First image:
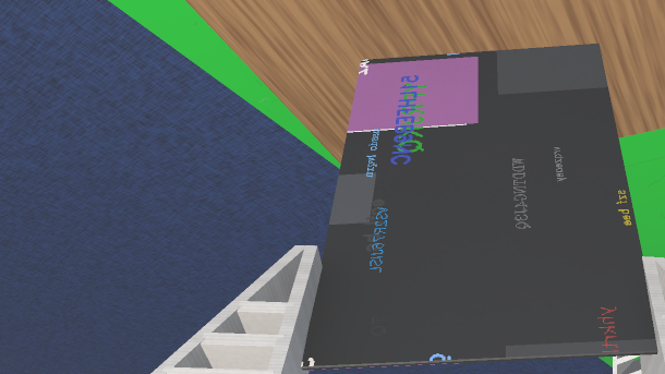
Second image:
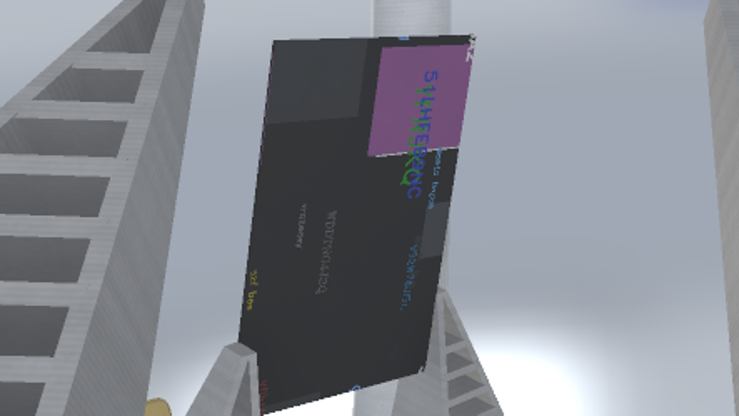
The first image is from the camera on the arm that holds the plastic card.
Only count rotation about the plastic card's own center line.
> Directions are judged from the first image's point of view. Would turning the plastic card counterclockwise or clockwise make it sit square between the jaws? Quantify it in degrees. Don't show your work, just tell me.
clockwise, 6°

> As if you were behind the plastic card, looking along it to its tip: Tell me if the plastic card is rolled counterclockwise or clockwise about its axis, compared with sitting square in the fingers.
counterclockwise

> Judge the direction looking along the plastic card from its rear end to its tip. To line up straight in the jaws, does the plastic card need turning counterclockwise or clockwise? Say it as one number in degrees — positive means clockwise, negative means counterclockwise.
6
